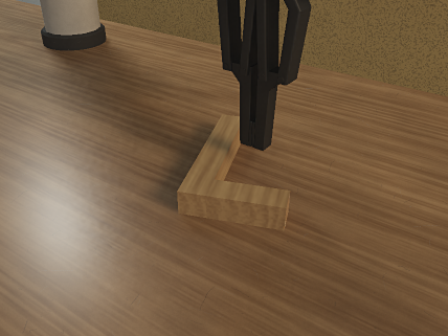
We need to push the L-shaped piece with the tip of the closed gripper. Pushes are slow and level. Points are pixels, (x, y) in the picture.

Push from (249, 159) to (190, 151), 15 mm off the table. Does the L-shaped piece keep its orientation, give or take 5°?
No
